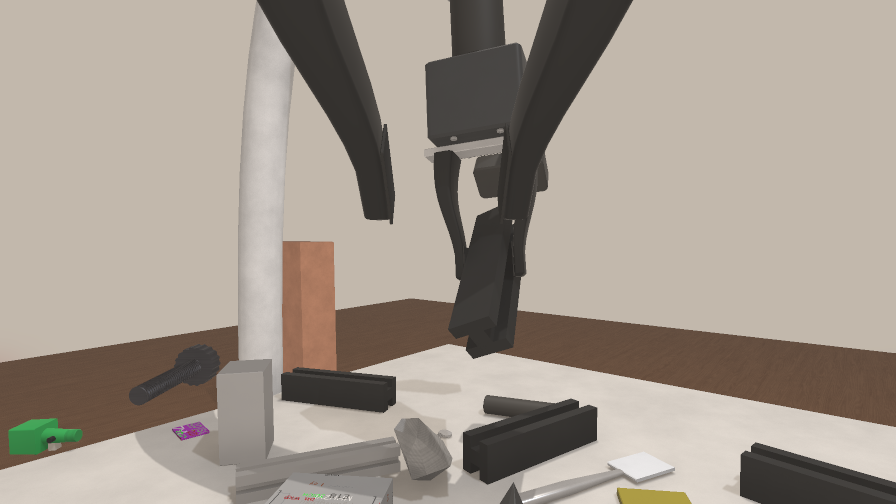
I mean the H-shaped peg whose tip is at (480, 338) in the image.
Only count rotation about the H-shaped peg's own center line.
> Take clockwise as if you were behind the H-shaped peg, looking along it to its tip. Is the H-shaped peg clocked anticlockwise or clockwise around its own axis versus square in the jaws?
Clockwise

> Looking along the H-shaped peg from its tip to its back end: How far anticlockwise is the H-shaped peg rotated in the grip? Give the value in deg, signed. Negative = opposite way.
+19

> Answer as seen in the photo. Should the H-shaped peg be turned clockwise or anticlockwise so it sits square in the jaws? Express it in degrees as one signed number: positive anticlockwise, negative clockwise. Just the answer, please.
-19

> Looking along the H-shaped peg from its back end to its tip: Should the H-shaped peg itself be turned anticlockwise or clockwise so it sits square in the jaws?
Anticlockwise
